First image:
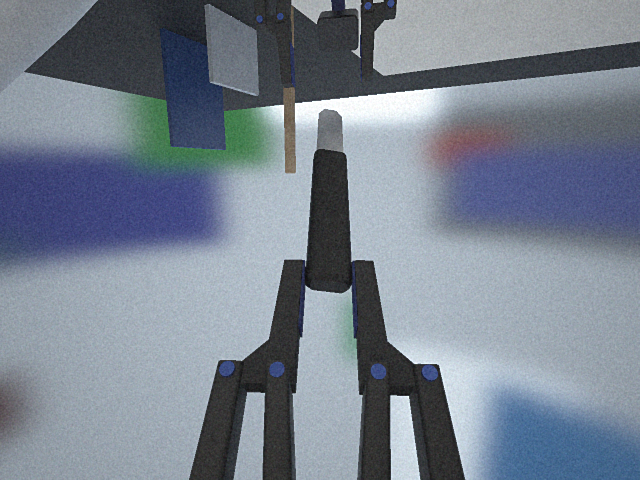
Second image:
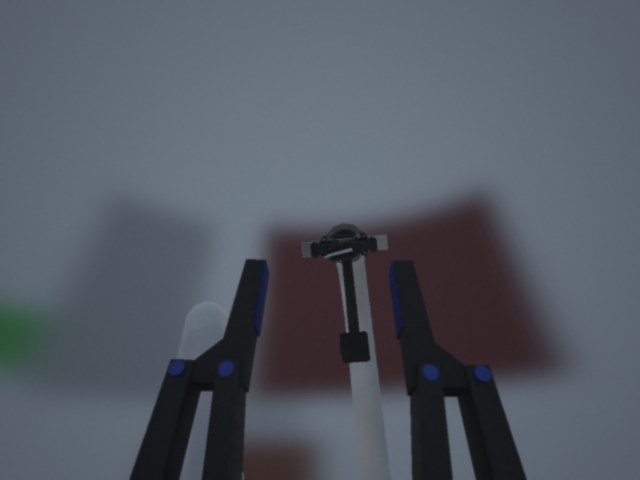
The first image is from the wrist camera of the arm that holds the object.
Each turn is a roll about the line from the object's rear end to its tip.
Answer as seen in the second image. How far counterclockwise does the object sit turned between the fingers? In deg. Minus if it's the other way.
10

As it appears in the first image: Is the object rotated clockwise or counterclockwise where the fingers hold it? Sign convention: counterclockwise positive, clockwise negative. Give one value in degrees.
-10
